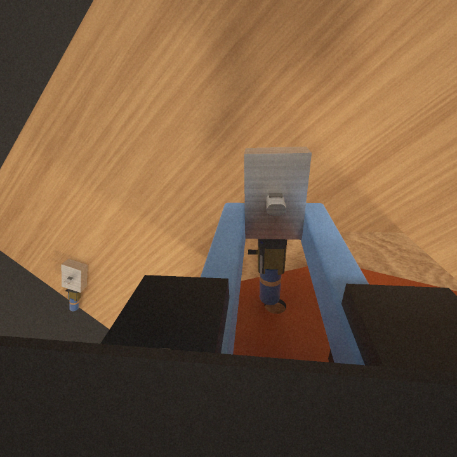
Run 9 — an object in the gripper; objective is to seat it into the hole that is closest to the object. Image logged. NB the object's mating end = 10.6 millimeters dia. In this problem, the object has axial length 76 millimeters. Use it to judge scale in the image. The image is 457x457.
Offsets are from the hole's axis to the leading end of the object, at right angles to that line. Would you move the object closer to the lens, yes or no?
Yes
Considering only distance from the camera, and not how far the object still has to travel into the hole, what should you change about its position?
Move it closer to the camera
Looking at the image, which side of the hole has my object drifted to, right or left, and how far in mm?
Left, 3 mm
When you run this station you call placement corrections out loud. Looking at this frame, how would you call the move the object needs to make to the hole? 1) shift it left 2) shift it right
2
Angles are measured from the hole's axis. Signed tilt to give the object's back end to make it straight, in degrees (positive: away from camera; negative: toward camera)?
+2°
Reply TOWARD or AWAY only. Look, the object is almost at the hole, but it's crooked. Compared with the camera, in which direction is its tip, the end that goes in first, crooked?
AWAY
